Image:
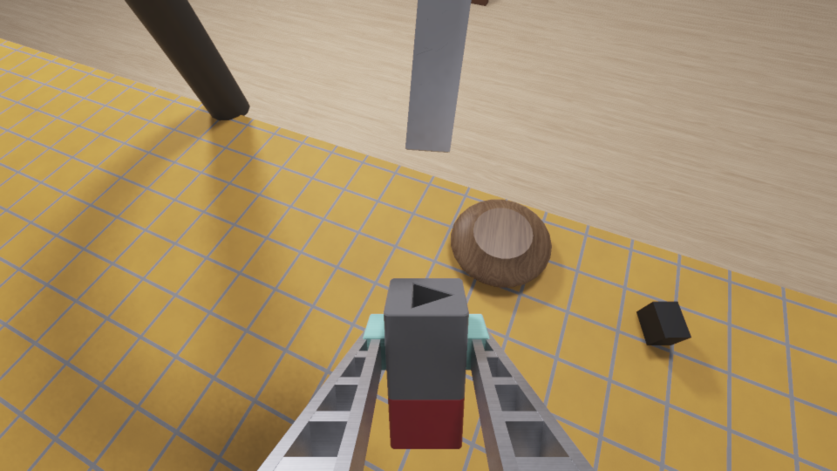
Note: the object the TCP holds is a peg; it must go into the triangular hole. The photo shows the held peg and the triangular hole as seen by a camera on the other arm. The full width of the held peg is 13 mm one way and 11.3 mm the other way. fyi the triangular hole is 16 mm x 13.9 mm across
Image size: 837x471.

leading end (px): x=425, y=148
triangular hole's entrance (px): x=426, y=294
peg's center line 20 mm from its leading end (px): x=433, y=73
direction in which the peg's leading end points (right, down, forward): [-0.11, 0.90, 0.43]
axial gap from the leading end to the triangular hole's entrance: 48.8 mm
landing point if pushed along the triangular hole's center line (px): x=425, y=294
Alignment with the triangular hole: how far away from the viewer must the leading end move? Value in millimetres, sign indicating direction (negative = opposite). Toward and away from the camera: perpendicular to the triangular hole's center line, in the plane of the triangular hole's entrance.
-0.2
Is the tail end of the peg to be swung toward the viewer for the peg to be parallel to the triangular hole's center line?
no
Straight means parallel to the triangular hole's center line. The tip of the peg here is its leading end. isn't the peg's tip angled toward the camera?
no
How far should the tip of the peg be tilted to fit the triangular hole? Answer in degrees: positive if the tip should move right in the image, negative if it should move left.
+6.4°
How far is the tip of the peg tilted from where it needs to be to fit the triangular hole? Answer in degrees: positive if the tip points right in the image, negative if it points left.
-6.4°
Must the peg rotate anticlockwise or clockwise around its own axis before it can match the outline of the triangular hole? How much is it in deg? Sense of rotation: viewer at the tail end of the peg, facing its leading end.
18.3° anticlockwise
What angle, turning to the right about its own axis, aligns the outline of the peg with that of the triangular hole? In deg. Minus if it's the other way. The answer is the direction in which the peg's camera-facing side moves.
+18.3
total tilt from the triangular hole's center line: 7.9°
